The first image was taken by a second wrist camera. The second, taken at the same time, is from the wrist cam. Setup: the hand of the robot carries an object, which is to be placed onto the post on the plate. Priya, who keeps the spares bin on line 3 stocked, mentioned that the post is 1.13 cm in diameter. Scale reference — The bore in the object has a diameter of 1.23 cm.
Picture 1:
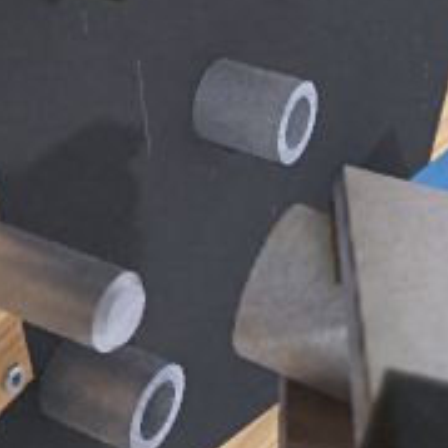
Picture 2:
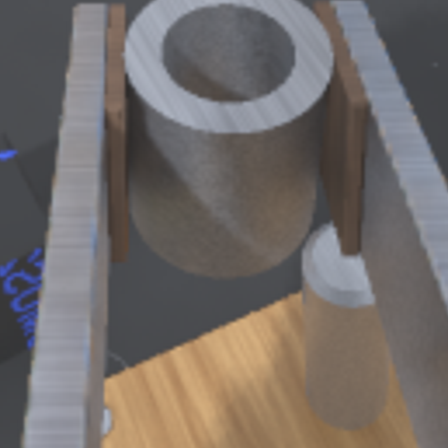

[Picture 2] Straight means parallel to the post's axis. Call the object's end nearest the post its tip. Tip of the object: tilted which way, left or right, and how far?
5.3° to the left
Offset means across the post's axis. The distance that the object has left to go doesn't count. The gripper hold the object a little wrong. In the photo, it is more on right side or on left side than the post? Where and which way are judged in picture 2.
Left side
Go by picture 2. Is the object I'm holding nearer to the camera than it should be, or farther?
It's nearer than it should be.
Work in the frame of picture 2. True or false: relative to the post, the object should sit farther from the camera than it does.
True
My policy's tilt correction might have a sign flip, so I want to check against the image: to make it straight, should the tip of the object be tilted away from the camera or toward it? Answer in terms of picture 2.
The tip should be tilted away from the camera.
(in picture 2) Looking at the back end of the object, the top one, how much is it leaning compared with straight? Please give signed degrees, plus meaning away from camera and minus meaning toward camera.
+5.1°
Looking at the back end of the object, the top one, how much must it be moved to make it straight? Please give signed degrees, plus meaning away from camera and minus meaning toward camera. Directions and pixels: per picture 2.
-5.1°
